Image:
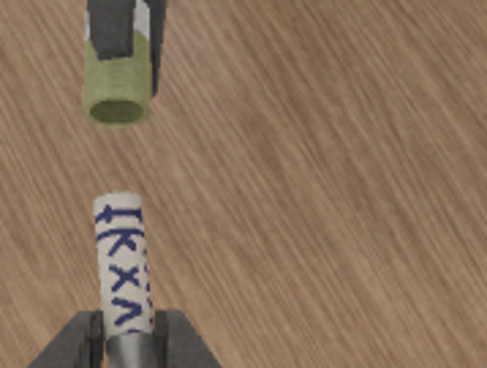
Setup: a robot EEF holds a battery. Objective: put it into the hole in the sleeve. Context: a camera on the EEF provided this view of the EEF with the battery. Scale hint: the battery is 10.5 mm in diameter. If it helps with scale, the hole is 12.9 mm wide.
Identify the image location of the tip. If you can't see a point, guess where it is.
[117, 199]
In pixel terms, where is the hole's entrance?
[116, 112]
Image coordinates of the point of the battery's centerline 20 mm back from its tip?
[125, 286]
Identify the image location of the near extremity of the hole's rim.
[116, 99]
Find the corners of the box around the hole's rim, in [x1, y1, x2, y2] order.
[89, 99, 143, 124]
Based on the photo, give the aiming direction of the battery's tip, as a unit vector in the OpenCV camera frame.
[-0.10, -0.95, 0.28]
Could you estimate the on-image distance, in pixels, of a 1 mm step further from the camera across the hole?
2.0
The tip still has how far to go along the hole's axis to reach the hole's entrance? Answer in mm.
23 mm
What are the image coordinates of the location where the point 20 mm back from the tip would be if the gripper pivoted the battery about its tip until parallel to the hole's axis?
[116, 287]
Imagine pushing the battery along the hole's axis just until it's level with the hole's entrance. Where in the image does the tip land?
[117, 106]
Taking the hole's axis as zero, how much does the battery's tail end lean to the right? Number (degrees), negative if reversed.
5
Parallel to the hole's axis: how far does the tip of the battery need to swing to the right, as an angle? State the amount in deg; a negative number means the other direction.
5
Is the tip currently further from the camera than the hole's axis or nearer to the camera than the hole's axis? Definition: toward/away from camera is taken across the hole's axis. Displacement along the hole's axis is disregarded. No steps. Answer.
Nearer
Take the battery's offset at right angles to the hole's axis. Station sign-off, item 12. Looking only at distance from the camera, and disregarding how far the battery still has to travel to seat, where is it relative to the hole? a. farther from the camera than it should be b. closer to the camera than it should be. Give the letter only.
b
